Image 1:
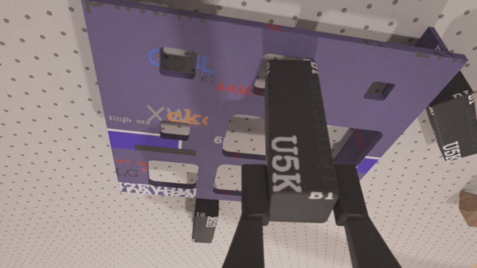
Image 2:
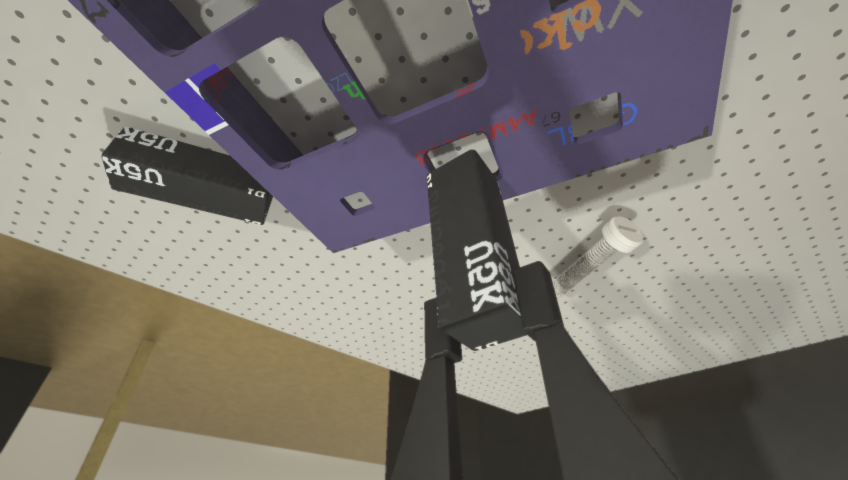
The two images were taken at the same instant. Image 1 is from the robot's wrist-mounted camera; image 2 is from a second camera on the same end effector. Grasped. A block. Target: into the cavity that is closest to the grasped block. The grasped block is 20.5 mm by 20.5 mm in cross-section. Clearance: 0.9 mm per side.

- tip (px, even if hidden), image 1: (289, 78)
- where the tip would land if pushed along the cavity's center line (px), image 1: (288, 73)
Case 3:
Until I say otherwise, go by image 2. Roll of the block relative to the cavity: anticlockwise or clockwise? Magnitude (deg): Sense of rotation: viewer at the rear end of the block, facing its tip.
10° anticlockwise
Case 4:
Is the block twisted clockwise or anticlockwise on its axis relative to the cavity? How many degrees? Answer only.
10° anticlockwise
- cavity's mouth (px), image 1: (282, 78)
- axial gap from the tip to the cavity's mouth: 3 mm
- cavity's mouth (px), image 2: (464, 166)
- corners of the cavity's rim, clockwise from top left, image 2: (424, 154), (484, 132), (501, 177), (447, 195)
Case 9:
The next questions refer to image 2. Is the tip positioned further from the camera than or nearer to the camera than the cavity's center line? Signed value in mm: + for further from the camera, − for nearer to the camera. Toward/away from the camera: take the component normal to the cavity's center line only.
+3
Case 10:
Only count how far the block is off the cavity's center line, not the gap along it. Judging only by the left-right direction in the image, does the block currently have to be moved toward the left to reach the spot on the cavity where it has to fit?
No
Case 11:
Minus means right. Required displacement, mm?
-1 mm
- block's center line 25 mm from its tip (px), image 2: (471, 228)
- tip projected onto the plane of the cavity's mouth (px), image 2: (462, 173)
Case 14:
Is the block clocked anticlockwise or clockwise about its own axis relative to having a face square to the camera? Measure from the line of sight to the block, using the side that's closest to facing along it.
anticlockwise
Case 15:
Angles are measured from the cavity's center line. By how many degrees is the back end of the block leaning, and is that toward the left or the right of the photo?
2°, toward the right.
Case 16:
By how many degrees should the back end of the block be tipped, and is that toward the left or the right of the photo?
2°, toward the left.
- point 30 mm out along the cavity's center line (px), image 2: (471, 227)
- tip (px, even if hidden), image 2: (462, 178)
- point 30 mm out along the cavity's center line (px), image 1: (289, 130)
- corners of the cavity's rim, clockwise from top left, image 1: (264, 54), (315, 62), (298, 98), (252, 92)
